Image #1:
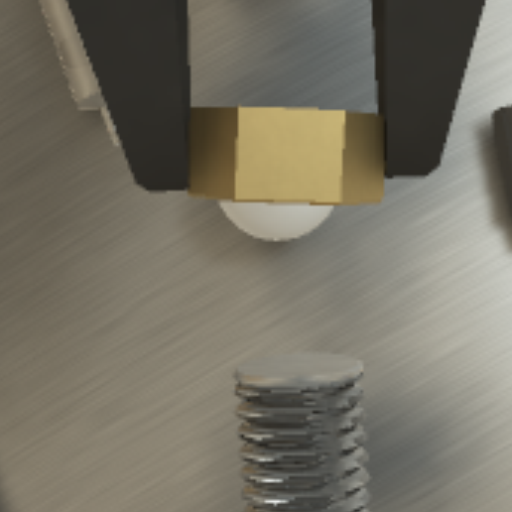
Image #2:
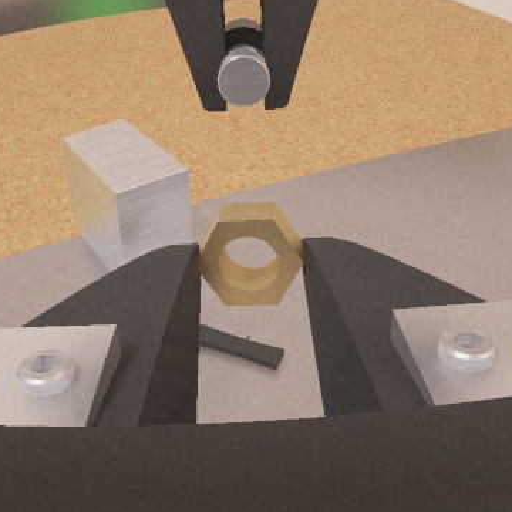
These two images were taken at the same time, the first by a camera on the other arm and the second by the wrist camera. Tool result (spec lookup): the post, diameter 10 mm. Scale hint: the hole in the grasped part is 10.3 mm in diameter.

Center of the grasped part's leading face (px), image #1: [285, 199]
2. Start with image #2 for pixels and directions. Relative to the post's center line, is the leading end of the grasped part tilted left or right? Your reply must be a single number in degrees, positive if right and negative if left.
5
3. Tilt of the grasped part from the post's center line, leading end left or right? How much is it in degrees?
Right, 5°
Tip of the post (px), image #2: [243, 81]
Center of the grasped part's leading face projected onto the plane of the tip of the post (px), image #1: [290, 309]
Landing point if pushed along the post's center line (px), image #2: [251, 221]
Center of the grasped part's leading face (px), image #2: [252, 243]
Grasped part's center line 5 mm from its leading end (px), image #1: [287, 147]
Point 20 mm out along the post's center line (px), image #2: [244, 100]
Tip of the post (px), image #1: [297, 364]
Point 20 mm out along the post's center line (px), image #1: [283, 92]
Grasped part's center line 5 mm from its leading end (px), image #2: [250, 255]
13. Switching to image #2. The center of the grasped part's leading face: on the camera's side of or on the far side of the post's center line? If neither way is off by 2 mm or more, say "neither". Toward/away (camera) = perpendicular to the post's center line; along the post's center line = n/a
Far side
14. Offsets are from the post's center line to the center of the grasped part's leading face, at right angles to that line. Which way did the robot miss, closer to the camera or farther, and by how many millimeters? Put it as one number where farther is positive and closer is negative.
+27.7 mm
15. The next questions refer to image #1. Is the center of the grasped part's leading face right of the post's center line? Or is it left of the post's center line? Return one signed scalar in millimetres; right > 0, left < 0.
-0.3
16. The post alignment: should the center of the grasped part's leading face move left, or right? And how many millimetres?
Right, 0.3 mm
